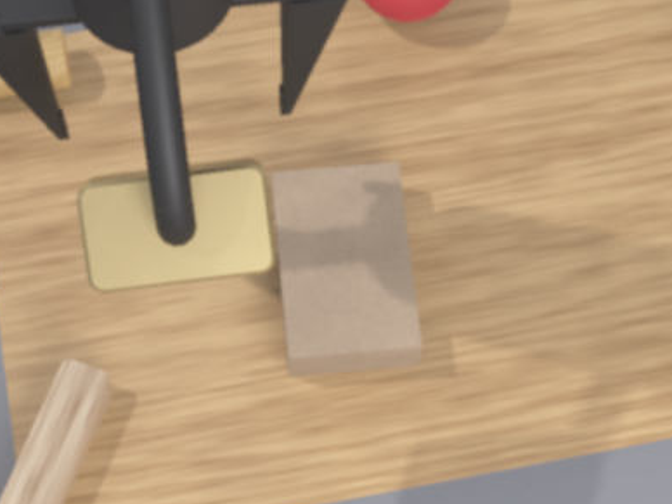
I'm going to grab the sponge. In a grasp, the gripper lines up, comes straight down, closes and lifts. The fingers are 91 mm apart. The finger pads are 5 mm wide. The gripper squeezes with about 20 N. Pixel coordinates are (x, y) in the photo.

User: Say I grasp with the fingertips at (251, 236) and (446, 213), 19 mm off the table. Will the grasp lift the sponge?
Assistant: Yes
